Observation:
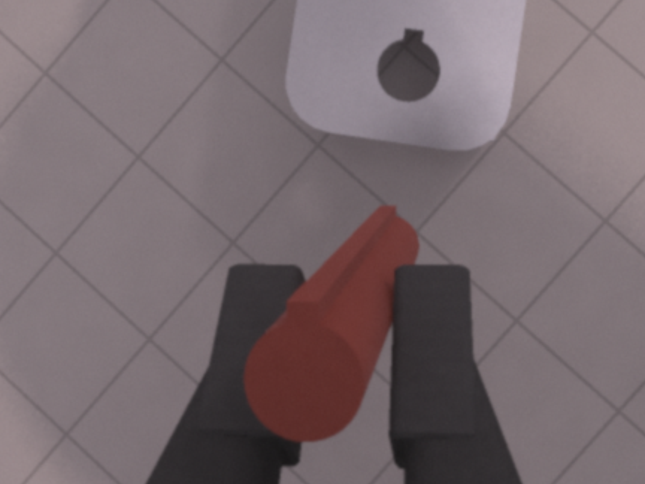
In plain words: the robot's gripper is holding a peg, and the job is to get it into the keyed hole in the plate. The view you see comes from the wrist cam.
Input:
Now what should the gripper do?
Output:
Tilt the peg's top 3° right and 3° up in the image, pivoting on its lower end. Twist it 9° clockwise, as seen from its top. Move the peg 3.9 mm right and 37.3 mm up in the image. Then push it straight in.
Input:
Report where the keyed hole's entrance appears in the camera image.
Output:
(408,70)
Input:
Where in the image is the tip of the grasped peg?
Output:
(388,245)
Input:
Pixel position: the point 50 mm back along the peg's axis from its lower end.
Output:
(342,319)
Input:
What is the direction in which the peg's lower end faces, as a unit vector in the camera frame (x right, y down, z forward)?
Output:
[0.12, -0.05, 0.99]
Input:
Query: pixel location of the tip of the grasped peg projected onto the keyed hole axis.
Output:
(407,67)
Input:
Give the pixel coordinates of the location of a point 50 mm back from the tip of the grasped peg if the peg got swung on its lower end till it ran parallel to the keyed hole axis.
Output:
(363,299)
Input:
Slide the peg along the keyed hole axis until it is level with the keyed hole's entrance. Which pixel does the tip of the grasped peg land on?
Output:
(390,242)
